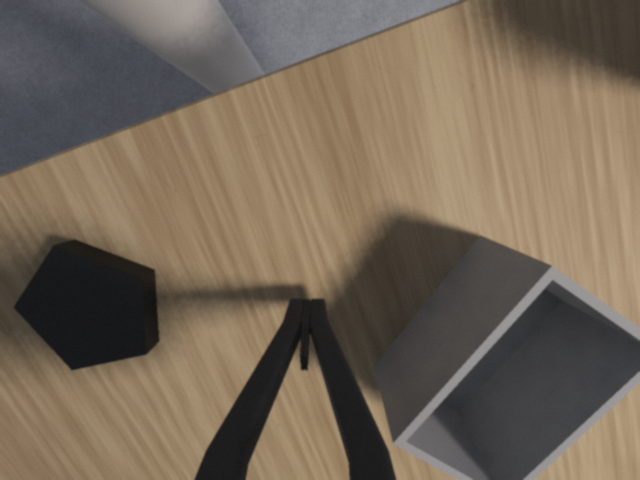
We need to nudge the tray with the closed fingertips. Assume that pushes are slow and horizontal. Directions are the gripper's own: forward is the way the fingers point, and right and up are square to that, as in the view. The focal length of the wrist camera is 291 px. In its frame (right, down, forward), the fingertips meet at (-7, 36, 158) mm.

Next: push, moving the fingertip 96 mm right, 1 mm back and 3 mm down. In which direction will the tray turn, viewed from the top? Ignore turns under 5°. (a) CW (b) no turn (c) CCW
a

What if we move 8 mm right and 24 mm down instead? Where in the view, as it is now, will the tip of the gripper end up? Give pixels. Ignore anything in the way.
(323, 336)

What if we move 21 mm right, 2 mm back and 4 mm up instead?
(347, 302)
